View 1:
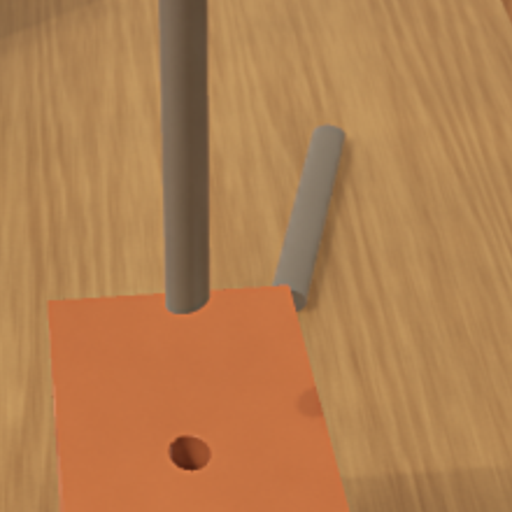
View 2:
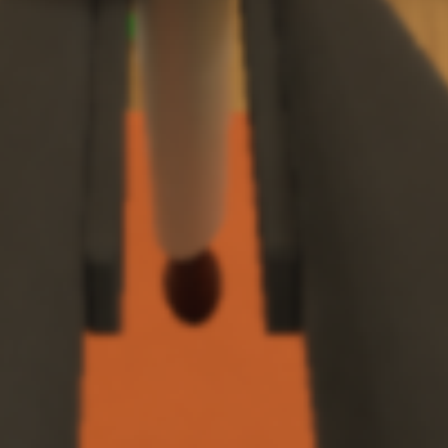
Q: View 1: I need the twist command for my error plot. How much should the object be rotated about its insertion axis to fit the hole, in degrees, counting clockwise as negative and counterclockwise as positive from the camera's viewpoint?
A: 30.2°

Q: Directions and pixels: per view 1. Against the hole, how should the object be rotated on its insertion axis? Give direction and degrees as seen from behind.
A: Anticlockwise 30.2°
